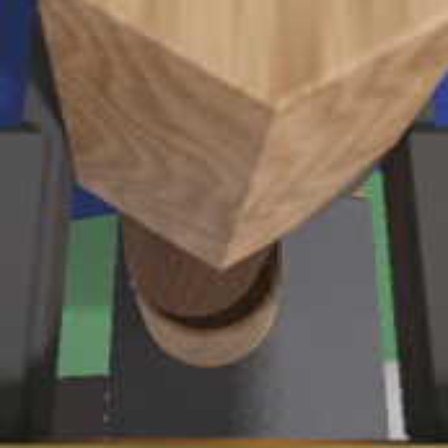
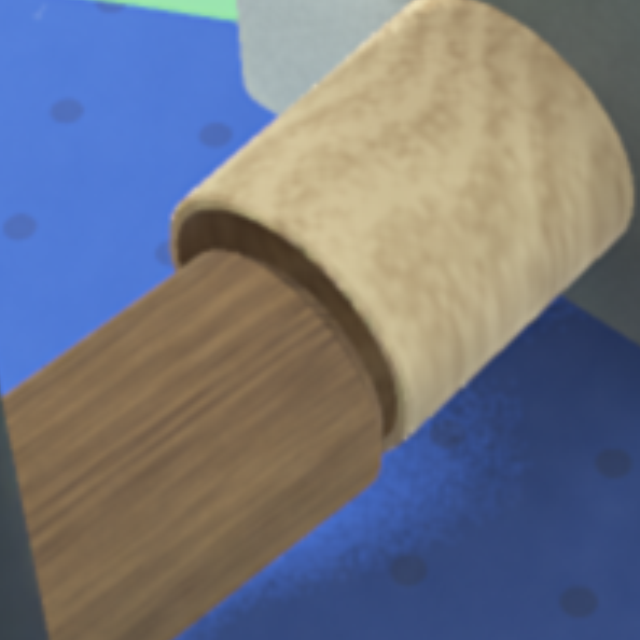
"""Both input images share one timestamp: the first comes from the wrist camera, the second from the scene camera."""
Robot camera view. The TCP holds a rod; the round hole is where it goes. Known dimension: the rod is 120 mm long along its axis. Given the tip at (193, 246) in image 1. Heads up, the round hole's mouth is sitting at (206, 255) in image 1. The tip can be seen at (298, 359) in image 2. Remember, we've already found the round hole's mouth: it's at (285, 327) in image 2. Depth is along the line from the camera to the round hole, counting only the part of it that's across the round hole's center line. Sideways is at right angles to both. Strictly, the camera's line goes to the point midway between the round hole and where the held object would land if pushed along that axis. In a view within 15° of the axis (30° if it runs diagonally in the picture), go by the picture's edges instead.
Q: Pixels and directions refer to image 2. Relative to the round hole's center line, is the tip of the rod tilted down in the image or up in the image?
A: Down
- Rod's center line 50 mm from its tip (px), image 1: (209, 163)
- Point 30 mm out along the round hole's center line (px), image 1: (202, 204)
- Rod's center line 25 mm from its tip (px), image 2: (78, 524)
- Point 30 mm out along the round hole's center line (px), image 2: (39, 550)
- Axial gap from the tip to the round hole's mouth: 1.1 mm
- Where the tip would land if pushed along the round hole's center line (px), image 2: (307, 352)
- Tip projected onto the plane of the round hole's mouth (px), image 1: (193, 248)
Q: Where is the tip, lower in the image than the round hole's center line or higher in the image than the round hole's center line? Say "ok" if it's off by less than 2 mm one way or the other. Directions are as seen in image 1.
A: ok
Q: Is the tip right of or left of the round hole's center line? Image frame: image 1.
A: Left
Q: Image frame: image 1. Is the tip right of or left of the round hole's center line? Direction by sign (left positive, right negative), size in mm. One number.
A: +2.4
